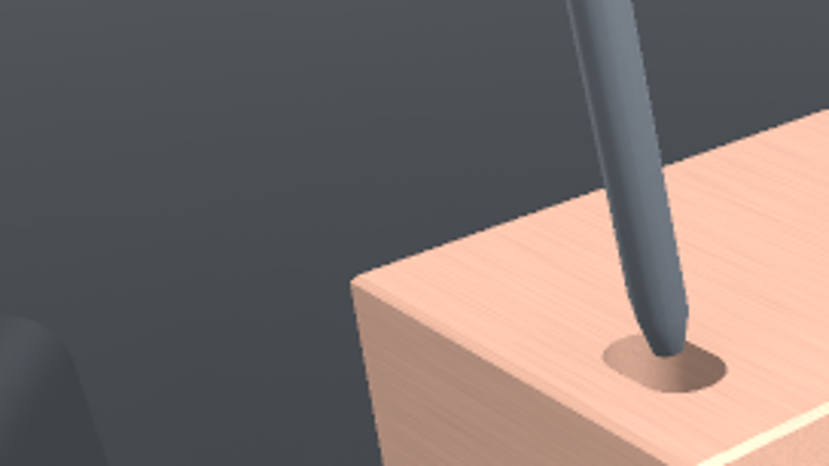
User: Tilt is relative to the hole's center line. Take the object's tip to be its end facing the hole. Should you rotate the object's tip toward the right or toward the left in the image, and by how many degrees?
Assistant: Toward the left, 5°

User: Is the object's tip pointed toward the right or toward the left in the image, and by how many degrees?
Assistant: Toward the right, 5°

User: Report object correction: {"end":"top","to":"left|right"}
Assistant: {"end":"top","to":"right"}

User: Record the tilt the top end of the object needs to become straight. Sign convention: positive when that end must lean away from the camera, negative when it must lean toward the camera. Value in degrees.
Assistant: 3°

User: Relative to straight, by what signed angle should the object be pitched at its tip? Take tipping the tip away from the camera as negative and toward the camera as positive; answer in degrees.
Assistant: +3°

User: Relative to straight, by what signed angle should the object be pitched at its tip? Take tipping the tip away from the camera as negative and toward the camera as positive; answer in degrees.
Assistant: +3°

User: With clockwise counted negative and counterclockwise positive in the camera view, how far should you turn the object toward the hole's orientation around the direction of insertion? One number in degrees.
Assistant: +29°

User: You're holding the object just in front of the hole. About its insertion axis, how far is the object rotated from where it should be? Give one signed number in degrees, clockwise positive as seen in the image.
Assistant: +29°

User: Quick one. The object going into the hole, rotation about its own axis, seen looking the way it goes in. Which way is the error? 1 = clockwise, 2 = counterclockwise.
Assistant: 1

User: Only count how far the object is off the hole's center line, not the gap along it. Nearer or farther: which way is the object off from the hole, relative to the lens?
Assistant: Farther

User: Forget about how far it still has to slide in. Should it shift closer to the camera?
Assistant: Yes

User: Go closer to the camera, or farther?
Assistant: Closer.
